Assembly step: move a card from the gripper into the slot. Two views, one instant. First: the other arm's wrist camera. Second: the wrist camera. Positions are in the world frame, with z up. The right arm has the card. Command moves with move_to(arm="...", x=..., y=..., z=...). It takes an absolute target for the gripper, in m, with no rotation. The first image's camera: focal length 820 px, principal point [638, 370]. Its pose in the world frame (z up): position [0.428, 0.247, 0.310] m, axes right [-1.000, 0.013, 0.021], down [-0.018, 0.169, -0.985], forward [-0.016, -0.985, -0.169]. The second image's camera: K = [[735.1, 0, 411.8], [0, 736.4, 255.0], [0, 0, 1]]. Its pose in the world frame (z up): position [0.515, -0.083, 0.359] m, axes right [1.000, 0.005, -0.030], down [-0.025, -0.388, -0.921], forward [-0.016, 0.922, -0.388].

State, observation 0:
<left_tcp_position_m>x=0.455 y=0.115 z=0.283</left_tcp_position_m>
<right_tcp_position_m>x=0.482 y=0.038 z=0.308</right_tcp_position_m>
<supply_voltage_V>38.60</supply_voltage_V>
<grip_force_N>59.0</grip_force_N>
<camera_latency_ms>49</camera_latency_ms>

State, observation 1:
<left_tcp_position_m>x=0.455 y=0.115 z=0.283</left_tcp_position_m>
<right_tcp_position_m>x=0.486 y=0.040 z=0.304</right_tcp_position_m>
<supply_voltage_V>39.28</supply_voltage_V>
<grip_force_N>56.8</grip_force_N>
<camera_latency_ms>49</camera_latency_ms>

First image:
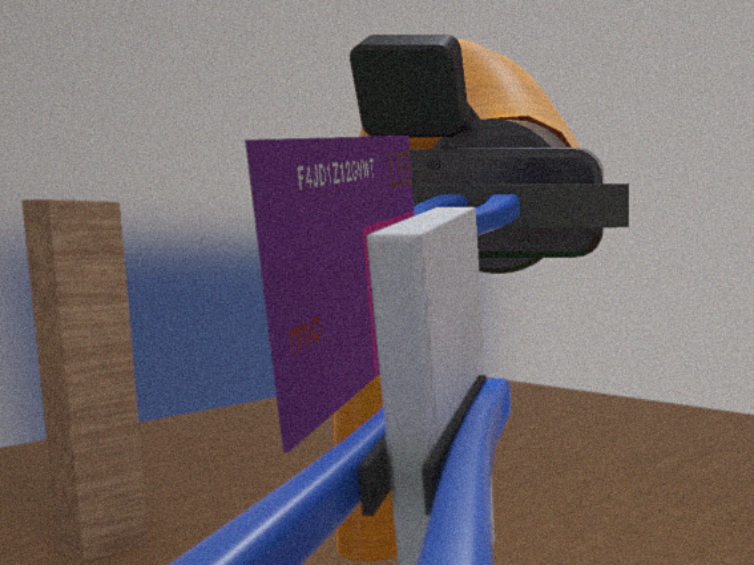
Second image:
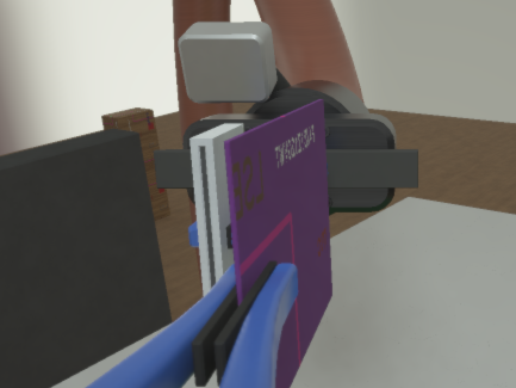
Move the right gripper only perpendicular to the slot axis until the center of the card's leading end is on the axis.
move_to(arm="right", x=0.452, y=0.039, z=0.292)
